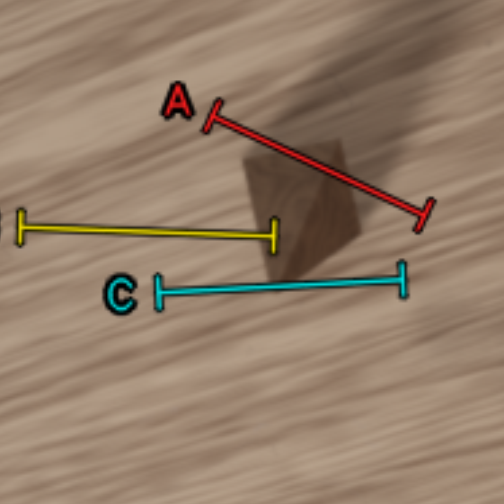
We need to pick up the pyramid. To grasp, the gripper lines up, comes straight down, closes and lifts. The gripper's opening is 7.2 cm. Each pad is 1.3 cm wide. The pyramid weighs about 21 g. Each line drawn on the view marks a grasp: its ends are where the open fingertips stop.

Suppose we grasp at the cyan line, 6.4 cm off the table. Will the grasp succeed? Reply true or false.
true
